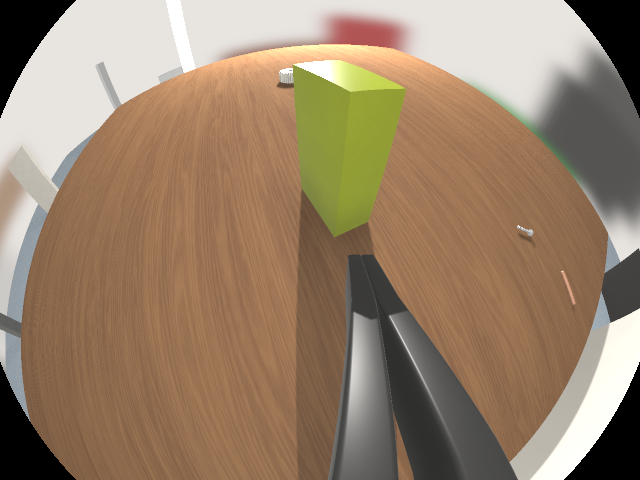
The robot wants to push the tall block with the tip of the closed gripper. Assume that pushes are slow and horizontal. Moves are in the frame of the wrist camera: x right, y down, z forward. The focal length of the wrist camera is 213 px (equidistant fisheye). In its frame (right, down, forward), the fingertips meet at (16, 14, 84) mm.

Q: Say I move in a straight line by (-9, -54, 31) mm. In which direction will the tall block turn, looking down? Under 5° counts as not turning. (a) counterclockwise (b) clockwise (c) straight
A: b

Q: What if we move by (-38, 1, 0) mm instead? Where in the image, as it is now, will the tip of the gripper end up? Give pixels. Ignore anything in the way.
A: (265, 277)

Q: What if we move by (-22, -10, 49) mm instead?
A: (309, 246)
